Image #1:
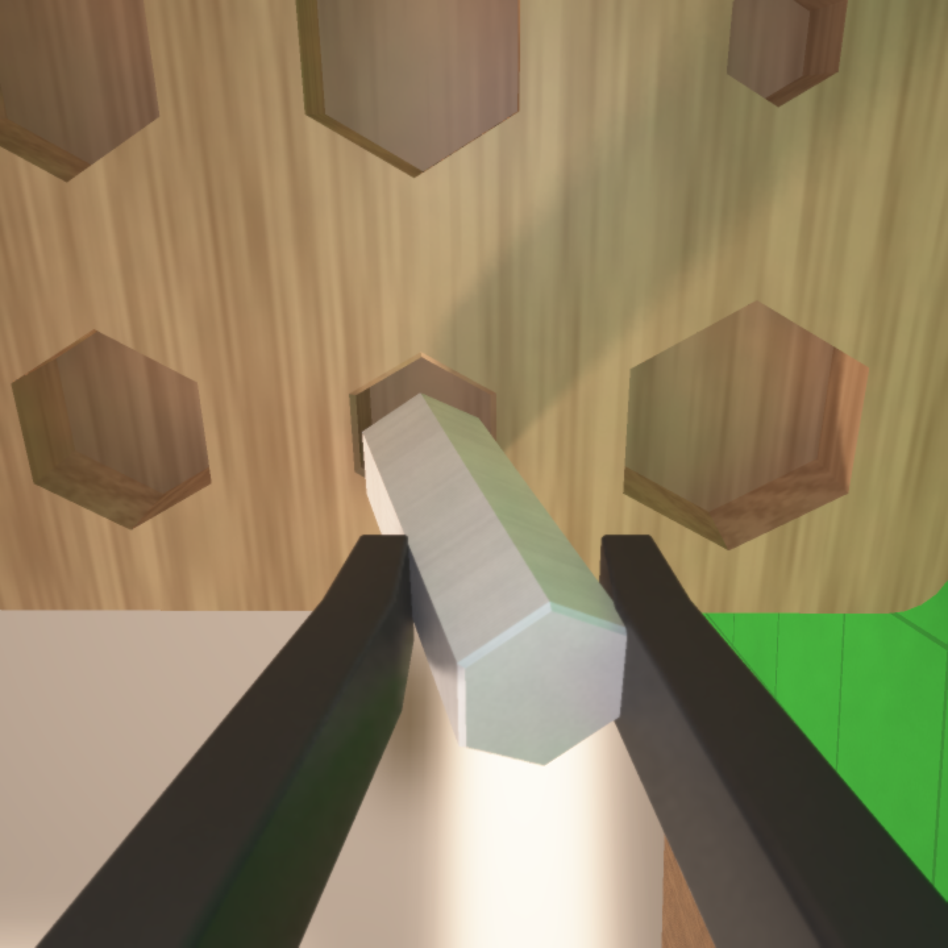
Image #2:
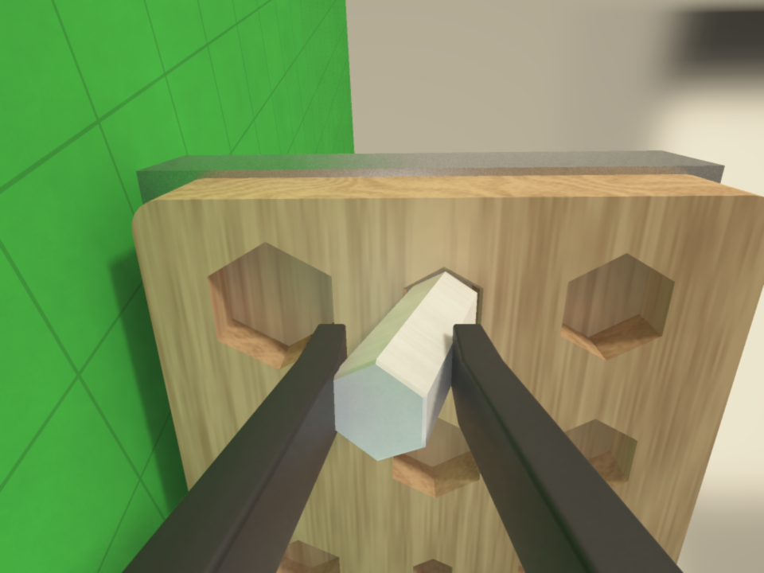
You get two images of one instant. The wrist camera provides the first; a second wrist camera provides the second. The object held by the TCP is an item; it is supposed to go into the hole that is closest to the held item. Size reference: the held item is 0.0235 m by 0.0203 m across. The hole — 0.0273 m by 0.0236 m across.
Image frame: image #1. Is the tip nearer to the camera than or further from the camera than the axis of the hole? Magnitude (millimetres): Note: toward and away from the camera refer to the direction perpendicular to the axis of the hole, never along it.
Further, 2.6 mm

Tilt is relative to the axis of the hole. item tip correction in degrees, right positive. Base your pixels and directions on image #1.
18

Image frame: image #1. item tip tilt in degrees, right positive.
-18
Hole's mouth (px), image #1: (423, 433)
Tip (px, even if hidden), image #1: (421, 454)
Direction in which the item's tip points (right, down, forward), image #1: [-0.27, -0.43, 0.86]
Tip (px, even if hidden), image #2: (444, 306)
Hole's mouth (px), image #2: (442, 309)
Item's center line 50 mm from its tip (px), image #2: (397, 380)
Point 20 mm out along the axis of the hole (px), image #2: (448, 338)
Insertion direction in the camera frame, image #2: [0.03, -0.39, 0.92]
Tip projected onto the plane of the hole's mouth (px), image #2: (443, 302)
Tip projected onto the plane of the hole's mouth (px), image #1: (423, 447)

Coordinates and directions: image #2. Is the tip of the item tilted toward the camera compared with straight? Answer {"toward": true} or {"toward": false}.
{"toward": false}

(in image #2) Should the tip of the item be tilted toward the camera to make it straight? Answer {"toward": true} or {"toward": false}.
{"toward": true}

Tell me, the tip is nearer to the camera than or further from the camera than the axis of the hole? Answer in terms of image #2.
Nearer

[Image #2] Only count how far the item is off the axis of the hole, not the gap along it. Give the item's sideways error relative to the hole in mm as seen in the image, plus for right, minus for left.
+0.7 mm

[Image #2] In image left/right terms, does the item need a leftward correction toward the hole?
Yes
